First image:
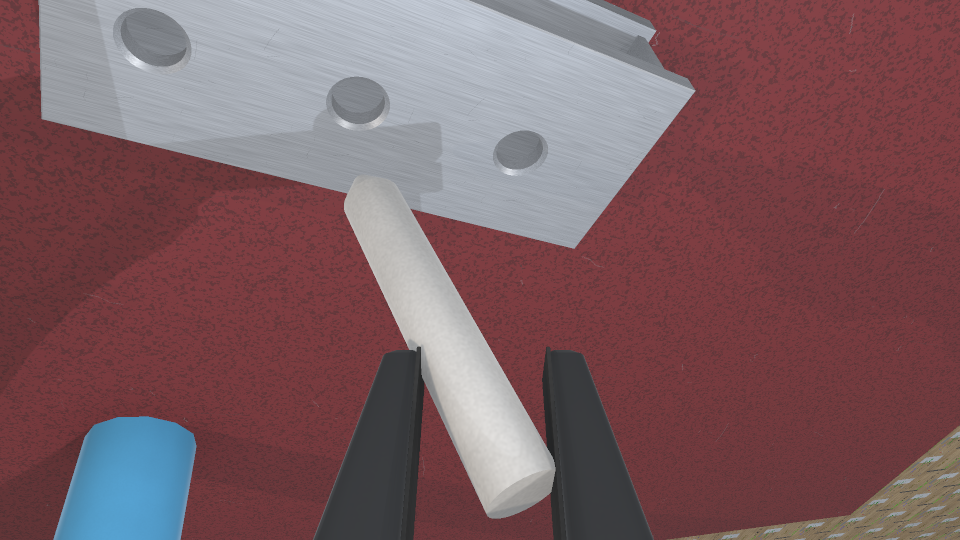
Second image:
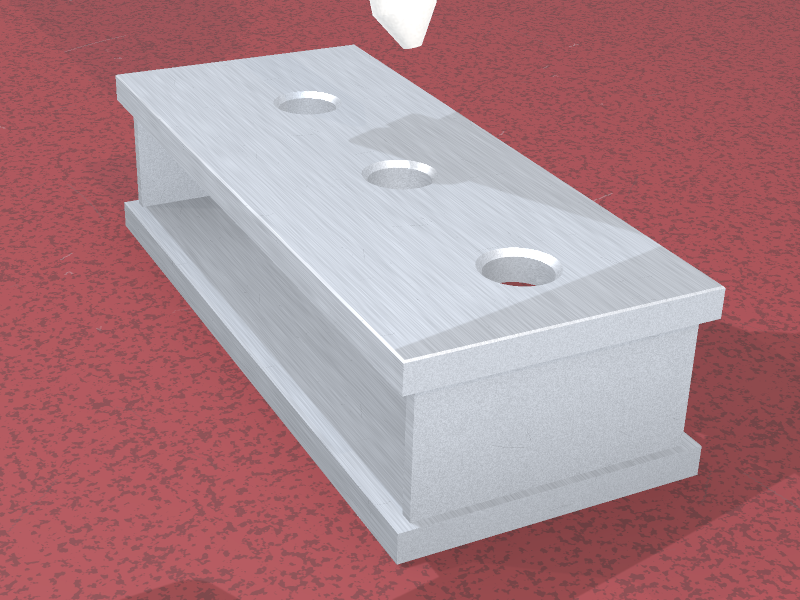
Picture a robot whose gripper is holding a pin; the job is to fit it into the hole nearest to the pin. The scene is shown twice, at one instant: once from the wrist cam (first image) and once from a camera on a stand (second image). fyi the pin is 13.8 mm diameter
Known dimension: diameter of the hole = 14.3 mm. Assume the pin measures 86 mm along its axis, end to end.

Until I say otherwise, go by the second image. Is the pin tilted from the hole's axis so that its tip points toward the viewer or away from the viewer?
toward

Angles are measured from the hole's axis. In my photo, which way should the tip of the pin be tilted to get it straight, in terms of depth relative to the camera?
Away from the camera

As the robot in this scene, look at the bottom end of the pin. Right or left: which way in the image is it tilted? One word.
right

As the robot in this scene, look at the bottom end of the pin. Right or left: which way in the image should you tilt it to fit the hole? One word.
left

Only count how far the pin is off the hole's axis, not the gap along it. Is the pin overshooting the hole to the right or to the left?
right

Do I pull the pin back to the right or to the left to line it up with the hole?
left

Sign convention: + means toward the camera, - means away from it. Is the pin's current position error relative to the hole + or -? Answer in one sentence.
The error is -.
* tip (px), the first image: (361, 181)
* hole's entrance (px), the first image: (358, 104)
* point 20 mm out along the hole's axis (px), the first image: (359, 149)
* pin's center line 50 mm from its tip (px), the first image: (439, 330)
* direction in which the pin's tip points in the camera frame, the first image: [-0.42, -0.67, 0.61]
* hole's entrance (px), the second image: (400, 174)
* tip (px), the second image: (412, 46)
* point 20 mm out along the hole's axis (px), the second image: (402, 87)
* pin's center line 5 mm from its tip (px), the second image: (407, 23)
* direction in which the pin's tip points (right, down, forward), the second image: [0.21, 0.93, 0.29]
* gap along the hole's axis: 28 mm
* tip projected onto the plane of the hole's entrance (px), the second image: (408, 169)
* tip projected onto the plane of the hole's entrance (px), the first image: (360, 114)

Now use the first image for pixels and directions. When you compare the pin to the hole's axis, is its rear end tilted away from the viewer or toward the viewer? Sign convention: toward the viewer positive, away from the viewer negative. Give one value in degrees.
2

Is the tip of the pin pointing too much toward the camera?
No

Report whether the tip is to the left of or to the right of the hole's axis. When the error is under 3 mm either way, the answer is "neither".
neither
